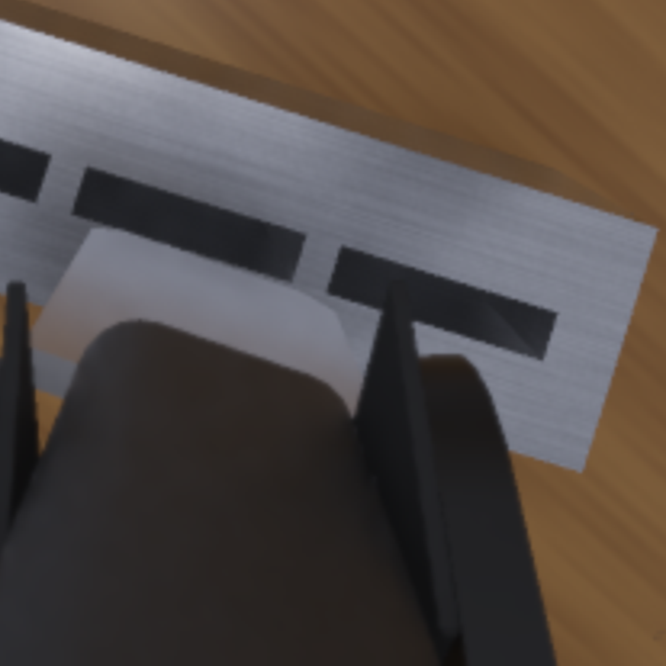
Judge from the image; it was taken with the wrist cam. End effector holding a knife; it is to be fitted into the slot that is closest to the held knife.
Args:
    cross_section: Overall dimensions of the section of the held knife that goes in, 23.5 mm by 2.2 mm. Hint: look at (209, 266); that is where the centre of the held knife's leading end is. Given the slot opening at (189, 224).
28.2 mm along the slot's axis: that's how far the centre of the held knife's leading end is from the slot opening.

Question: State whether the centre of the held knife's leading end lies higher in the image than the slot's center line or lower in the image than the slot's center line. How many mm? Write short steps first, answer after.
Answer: Tip at (209, 266), slot at (189, 224)
Gap along the axis ≈ 28.2 mm
Pushed straight in, it lands at (194, 206)
Its miss has a component of 18.2 px up in the image
Scale that way ≈ 8.49 px/mm
Offset = 18.2 / 8.49 = 2.1 mm
Answer: higher, 2.1 mm

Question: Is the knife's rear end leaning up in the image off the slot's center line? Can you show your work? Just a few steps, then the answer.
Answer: Tip at (209, 266)
50 mm back along its center line: (206, 407)
If it were straight, that would be at (260, 471)
The difference has a component of 63.6 px up in the image
At about 16.29 px/mm, that's 63.6 / 16.29 = 3.9 mm
Its rear end leans asin(3.9 / 50) = 4° that way, so its tip points down in the image
Answer: yes

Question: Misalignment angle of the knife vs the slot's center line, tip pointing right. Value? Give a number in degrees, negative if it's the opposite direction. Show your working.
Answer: Tip at (209, 266)
50 mm back along its center line: (206, 407)
If it were straight, that would be at (260, 471)
The difference has a component of 53.0 px left
At about 16.19 px/mm, that's 53.0 / 16.19 = 3.3 mm
Its rear end leans asin(3.3 / 50) = 4° that way, so its tip points right
Answer: 4

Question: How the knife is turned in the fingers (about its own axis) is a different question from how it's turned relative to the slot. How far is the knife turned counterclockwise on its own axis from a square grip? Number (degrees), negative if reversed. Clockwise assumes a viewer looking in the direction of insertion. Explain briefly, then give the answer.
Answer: Across its tip, its midline runs from (119, 235) to (300, 297)
Square in the fingers, that would run from (114, 265) to (305, 267)
So it's rolled about 18° clockwise
Answer: -18
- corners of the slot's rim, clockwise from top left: (86, 165), (307, 234), (291, 283), (70, 214)
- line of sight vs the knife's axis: 10 deg
